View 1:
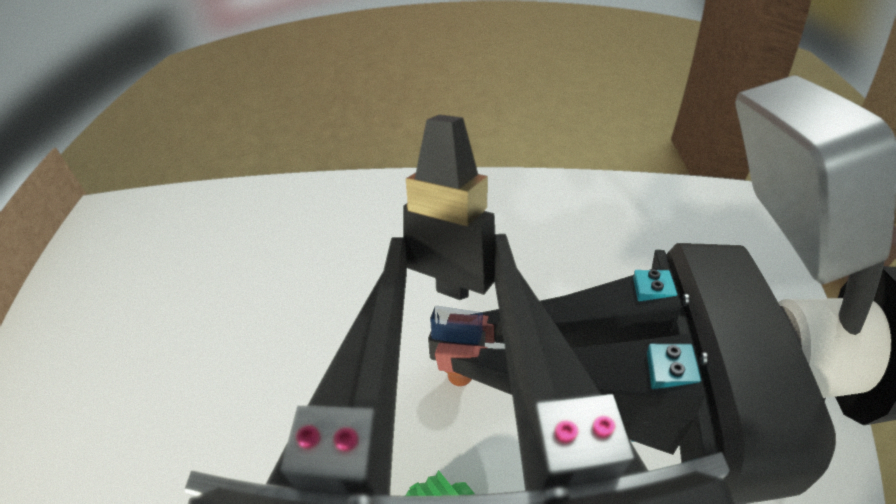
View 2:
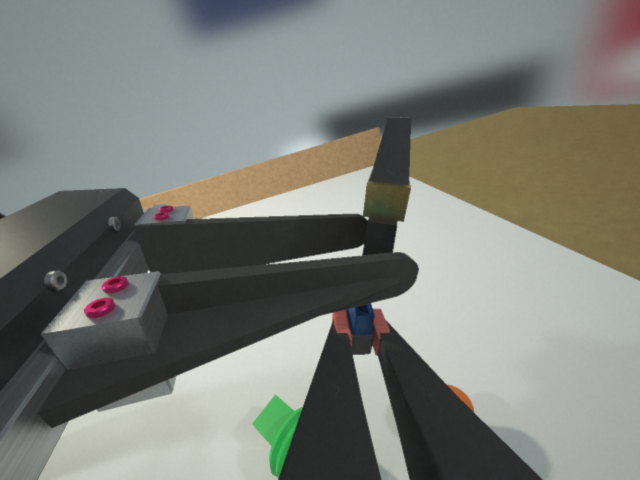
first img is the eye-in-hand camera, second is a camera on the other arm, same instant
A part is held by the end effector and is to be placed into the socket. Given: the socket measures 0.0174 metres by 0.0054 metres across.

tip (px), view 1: [450, 293]
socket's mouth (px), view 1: [456, 315]
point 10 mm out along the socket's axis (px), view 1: [456, 296]
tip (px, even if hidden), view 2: [371, 283]
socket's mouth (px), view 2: [361, 300]
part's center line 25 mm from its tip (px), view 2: [379, 237]
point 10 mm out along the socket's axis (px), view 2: [364, 283]
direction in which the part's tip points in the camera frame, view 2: [-0.03, 0.88, 0.48]
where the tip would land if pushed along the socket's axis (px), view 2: [369, 295]
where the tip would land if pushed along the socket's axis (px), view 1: [450, 306]
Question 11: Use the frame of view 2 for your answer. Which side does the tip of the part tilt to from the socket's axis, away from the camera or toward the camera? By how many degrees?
0 degrees
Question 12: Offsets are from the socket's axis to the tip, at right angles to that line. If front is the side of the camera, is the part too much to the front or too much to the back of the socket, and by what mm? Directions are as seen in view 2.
Too much to the back, 4.8 mm.
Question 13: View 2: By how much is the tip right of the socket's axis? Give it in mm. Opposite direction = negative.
3.4
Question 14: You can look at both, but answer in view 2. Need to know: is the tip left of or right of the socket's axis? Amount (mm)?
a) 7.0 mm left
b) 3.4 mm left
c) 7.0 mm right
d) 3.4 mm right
d
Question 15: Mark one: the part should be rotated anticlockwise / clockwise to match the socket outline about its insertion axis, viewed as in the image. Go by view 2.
anticlockwise
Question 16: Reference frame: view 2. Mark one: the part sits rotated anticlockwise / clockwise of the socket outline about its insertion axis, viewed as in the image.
clockwise
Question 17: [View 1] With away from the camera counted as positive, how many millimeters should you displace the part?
-5.4 mm
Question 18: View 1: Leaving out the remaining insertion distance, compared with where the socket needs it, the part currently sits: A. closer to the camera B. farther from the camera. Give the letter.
B
